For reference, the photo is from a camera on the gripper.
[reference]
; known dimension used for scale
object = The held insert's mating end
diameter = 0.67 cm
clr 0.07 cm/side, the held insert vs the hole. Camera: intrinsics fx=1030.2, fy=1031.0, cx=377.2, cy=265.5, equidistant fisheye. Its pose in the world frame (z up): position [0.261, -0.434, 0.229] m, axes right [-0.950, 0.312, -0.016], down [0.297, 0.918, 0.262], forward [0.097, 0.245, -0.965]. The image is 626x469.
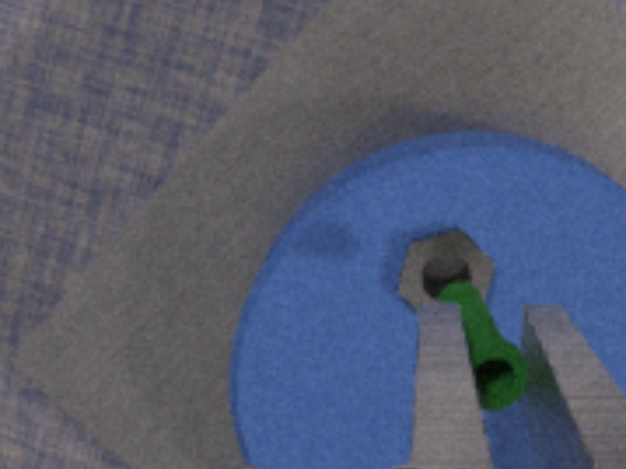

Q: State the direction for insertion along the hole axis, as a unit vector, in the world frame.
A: [0.00, 0.00, -1.00]

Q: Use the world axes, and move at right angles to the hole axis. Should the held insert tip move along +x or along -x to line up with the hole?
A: +x

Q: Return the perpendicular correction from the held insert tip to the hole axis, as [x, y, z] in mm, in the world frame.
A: [1.2, -0.3, 0.0]

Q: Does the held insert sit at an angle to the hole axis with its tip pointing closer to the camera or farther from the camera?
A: Closer

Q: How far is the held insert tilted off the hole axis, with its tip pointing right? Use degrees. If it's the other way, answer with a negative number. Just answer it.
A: -5

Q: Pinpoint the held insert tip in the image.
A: [459, 302]

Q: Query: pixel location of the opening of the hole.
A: [446, 278]

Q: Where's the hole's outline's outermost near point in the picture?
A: [441, 253]

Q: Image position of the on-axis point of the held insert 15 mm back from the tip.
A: [477, 341]

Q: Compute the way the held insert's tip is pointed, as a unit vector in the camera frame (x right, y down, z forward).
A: [-0.09, -0.31, 0.95]

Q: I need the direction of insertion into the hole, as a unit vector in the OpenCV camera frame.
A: [0.02, -0.26, 0.96]

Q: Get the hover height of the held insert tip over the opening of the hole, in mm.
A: 13.6

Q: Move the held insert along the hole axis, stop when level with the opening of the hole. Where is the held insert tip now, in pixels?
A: [453, 277]

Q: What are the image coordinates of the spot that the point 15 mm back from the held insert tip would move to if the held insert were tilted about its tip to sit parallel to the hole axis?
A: [465, 335]
